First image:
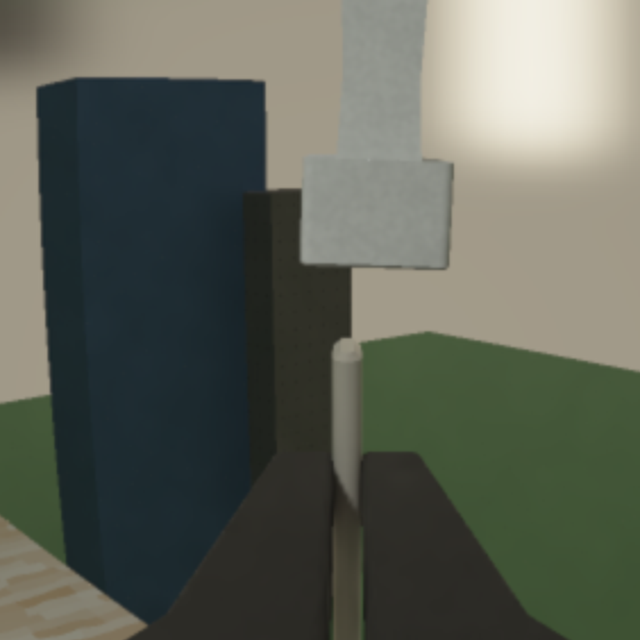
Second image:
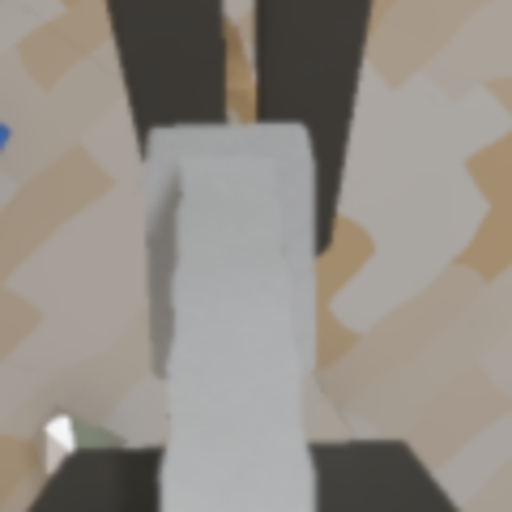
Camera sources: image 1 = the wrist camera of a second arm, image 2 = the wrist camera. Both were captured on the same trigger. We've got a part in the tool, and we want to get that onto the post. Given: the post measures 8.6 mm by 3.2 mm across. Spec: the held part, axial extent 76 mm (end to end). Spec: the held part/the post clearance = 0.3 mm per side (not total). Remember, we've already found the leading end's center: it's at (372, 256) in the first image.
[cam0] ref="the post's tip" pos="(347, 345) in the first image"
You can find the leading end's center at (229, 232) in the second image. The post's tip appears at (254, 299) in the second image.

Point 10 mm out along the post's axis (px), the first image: (347, 255)
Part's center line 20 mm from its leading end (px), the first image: (379, 52)
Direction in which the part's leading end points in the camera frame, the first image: [-0.03, 0.96, 0.27]
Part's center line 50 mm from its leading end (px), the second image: (237, 481)
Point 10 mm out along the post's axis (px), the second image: (260, 334)
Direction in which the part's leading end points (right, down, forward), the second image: [-0.05, -0.38, 0.93]
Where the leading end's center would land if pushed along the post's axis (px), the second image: (224, 198)
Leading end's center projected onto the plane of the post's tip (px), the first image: (371, 367)
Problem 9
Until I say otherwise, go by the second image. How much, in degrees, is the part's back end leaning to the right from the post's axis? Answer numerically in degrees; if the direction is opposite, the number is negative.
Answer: -2
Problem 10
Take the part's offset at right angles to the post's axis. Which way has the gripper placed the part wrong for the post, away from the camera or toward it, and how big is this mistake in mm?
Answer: Toward the camera, 10.0 mm.
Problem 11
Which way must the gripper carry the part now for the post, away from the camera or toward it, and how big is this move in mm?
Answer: Away from the camera, 10.0 mm.
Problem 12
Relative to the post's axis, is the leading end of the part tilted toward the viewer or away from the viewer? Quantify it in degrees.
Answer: Toward, 1°
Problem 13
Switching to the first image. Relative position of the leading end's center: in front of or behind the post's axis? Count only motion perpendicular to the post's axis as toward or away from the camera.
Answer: In front
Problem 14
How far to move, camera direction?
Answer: 9.7 mm away from the camera.
